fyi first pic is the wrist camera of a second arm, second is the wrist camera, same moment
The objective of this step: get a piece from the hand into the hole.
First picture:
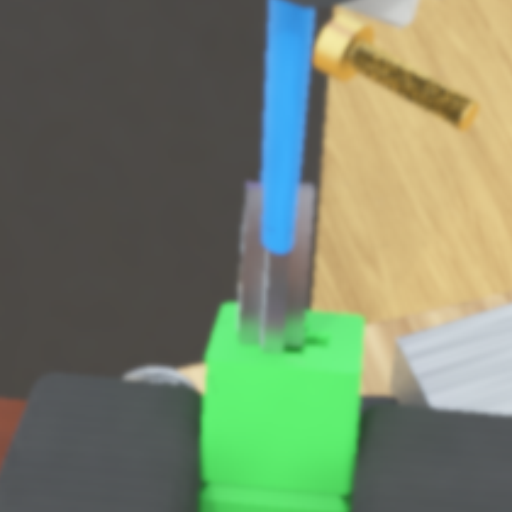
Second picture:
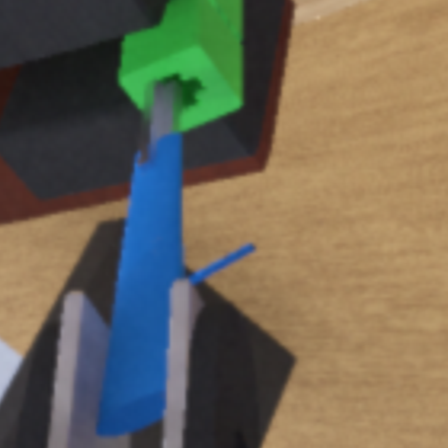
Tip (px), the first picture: (269, 341)
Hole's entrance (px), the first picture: (288, 336)
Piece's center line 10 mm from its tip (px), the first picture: (281, 170)
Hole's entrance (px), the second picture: (180, 92)
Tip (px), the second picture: (163, 91)
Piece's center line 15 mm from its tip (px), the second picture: (152, 238)
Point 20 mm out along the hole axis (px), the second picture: (169, 297)
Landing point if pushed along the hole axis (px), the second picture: (163, 90)
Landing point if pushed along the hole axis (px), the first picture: (269, 343)

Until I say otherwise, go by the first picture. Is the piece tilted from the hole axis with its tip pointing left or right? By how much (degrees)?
0°

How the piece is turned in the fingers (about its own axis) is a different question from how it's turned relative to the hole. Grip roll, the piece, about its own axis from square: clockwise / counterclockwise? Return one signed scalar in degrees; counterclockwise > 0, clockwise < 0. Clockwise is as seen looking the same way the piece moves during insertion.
25

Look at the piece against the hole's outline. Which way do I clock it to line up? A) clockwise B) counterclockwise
A

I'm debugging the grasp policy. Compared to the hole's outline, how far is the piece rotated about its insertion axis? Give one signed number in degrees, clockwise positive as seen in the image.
-9°

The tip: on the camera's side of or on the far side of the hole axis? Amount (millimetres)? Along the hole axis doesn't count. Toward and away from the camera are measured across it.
1.2 mm to the camera's side

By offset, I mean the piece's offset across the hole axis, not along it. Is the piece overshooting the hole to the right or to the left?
left

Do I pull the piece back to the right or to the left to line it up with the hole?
right

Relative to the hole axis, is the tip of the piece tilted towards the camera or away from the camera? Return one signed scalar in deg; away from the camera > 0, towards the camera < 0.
0

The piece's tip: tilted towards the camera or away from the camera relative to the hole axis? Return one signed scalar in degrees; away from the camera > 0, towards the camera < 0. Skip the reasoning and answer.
0
